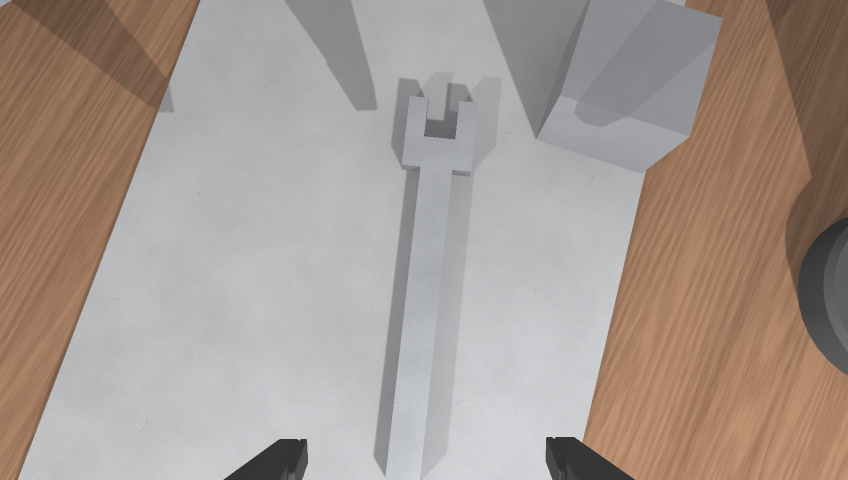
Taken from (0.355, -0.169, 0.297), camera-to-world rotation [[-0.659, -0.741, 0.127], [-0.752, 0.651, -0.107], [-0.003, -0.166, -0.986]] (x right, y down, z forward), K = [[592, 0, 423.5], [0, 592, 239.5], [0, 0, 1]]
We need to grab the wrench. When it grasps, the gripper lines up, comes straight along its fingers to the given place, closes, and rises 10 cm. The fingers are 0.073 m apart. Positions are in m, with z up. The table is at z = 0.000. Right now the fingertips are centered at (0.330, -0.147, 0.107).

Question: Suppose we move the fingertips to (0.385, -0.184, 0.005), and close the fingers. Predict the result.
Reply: It's held firmly, and lifts cleanly.

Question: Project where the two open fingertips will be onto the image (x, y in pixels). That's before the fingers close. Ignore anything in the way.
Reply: (336, 274) and (483, 273)

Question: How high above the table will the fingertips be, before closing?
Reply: 0.005 m

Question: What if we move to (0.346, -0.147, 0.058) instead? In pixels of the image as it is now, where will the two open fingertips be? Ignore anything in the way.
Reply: (305, 396) and (491, 394)

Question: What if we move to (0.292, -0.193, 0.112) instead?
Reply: (505, 447) and (749, 445)

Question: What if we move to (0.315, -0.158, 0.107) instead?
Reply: (366, 463) and (604, 461)
